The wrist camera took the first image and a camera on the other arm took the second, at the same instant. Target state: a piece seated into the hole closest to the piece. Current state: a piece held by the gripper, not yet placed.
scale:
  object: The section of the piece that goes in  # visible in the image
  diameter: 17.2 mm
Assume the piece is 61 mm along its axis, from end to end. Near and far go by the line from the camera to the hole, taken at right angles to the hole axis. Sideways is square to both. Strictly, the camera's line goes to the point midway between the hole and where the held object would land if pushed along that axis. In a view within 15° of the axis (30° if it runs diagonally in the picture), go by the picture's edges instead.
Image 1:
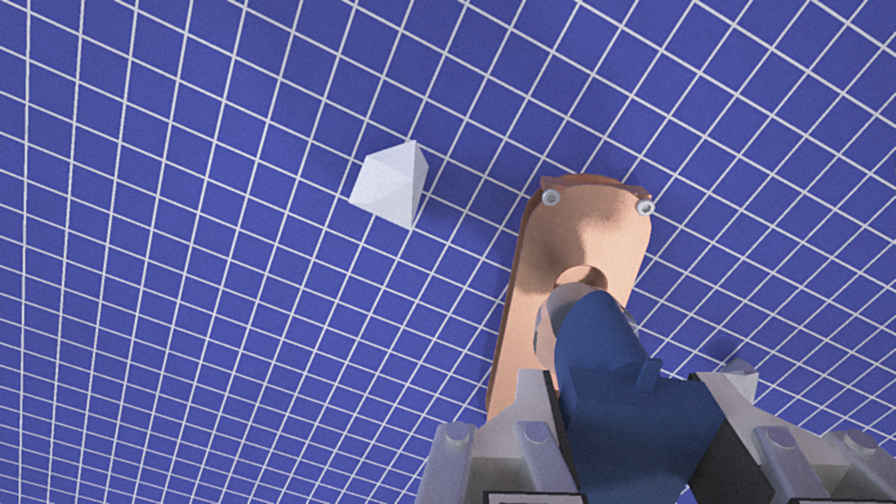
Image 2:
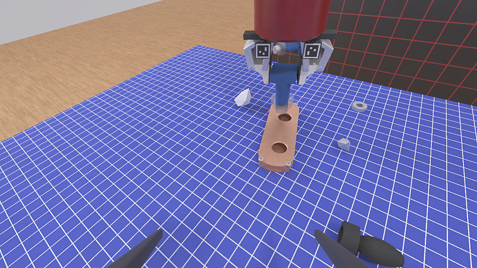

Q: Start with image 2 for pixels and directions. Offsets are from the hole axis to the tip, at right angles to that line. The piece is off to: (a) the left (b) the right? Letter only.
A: a

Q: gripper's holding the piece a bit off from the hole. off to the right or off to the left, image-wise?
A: to the left

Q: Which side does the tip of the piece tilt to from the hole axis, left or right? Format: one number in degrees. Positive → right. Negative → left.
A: 1

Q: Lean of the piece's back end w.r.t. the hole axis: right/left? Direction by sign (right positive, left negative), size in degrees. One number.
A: -1

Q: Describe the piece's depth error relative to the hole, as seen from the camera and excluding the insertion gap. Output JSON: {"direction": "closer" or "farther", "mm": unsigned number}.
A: {"direction": "farther", "mm": 0.9}

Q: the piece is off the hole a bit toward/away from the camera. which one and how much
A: away, 0.9 mm
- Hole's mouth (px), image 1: (580, 288)
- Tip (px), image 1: (571, 302)
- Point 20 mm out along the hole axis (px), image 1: (595, 322)
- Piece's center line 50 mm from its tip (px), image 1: (612, 420)
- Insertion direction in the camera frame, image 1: [0.02, -0.47, 0.88]
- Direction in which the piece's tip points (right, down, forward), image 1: [0.05, -0.47, 0.88]
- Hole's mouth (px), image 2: (284, 116)
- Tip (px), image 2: (281, 110)
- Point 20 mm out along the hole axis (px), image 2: (286, 105)
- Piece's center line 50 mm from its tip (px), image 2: (283, 77)
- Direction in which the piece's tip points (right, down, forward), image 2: [0.09, 0.72, 0.69]
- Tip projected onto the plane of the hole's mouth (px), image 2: (280, 116)
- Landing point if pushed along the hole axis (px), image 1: (564, 285)

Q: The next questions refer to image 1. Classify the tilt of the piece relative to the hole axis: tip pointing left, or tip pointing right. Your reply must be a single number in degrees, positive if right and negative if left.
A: 1

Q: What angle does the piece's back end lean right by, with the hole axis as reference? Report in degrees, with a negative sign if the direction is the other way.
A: -1
